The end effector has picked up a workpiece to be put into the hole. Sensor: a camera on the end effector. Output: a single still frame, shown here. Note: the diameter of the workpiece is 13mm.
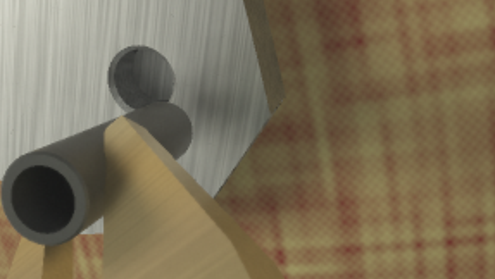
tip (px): [162, 131]
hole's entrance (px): [141, 82]
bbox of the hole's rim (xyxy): [111, 50, 171, 113]
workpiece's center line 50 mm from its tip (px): [68, 185]
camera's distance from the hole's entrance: 15.1 cm
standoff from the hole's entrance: 8.4 mm
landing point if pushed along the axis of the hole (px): [177, 119]
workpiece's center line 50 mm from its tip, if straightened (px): [29, 237]
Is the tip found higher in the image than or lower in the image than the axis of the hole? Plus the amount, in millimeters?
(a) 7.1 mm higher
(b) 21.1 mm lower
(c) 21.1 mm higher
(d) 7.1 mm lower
d
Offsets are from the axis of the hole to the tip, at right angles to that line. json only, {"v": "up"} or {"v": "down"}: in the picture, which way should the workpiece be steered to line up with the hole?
{"v": "up"}
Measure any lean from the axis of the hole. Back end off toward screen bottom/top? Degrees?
Toward screen top, 12°
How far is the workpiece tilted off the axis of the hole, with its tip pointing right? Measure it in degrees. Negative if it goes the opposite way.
-7
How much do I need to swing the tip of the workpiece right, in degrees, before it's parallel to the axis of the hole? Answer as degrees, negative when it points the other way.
7
